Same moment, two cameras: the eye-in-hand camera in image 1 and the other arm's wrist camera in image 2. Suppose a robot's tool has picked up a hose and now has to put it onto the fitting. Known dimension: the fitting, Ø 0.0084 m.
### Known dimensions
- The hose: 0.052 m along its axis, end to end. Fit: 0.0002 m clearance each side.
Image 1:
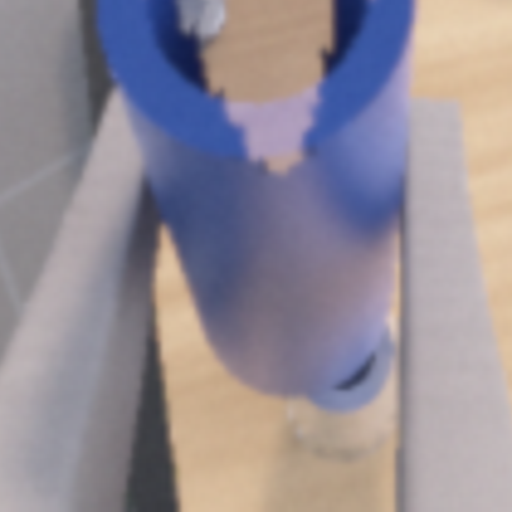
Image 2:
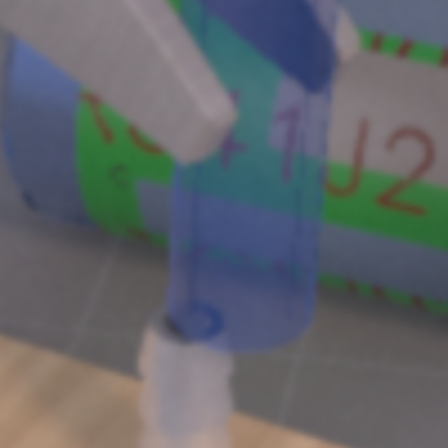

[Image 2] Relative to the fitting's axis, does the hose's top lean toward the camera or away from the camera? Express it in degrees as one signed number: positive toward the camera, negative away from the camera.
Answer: +1
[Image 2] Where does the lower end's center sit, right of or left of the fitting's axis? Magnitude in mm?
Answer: 4.7 mm right
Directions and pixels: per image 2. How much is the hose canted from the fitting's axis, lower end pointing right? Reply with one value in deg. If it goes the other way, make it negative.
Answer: -2
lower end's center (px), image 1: (295, 281)
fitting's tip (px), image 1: (341, 350)
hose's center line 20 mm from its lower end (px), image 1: (284, 197)
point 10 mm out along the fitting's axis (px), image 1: (340, 323)
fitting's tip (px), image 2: (186, 321)
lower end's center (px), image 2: (240, 310)
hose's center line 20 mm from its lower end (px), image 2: (252, 120)
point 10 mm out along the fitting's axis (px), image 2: (187, 228)
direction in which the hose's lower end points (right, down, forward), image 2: [-0.14, 0.81, 0.57]
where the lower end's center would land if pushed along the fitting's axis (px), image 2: (240, 322)
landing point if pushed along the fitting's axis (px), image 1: (295, 285)
